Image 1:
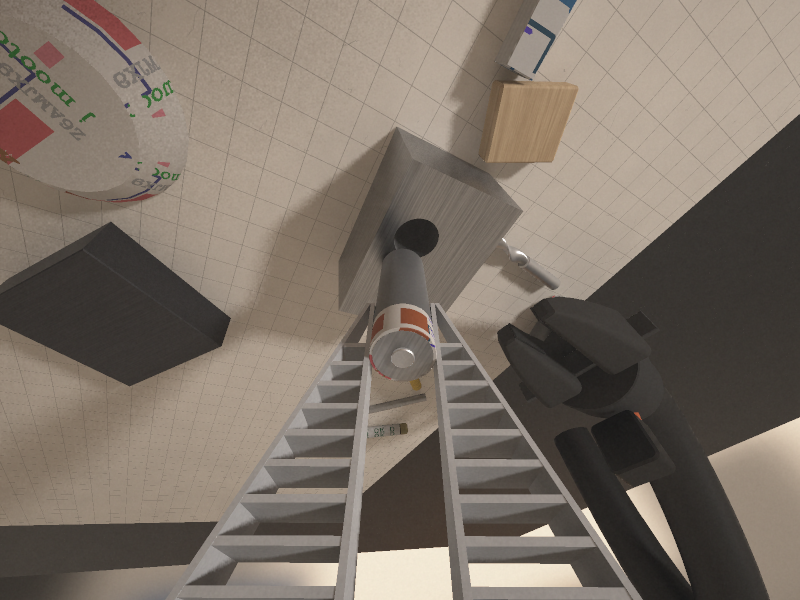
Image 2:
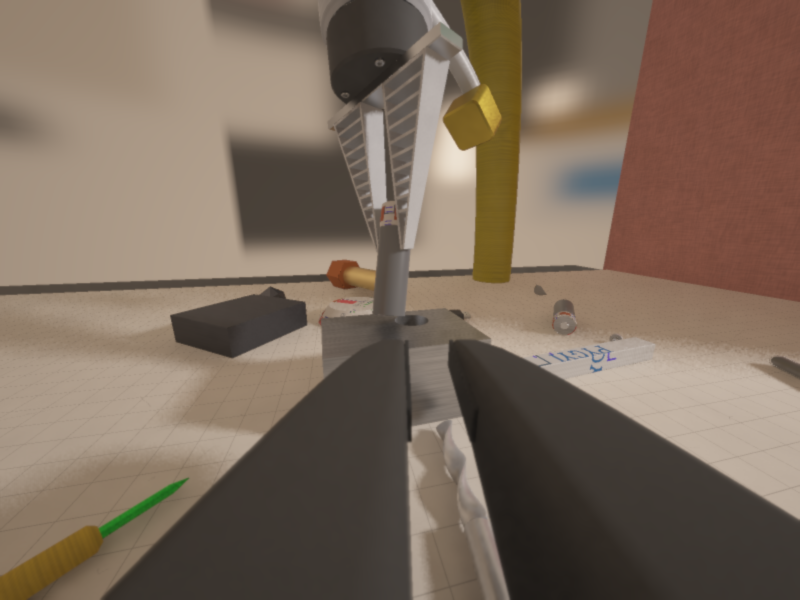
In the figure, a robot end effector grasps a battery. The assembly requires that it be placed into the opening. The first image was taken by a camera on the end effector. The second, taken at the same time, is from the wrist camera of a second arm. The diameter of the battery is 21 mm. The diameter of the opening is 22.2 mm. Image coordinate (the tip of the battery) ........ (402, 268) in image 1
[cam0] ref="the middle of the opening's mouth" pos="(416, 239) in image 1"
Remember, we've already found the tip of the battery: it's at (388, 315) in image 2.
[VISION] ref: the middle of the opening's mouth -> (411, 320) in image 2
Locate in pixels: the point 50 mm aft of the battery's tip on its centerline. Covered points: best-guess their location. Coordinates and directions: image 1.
(402, 321)
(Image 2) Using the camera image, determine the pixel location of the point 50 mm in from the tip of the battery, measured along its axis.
(395, 237)
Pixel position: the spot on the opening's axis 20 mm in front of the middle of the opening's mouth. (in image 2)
(412, 290)
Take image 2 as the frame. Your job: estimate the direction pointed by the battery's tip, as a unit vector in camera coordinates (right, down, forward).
[-0.09, 1.00, -0.02]
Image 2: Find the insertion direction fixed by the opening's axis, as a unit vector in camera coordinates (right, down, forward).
[0.00, 0.97, 0.26]
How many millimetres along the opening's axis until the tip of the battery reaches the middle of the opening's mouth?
4.4 mm
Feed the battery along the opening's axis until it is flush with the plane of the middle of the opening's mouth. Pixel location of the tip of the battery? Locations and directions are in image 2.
(388, 321)
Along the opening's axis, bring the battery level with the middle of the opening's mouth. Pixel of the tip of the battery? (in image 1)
(401, 263)
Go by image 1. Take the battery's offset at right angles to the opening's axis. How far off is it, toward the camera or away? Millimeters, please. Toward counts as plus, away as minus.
-11.2 mm
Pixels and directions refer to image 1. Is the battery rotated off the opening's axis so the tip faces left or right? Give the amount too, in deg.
Right, 5 degrees
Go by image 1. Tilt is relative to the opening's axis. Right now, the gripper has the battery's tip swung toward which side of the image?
Right
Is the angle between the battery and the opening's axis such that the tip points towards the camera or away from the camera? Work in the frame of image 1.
Away
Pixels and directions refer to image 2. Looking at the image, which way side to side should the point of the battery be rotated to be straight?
Right
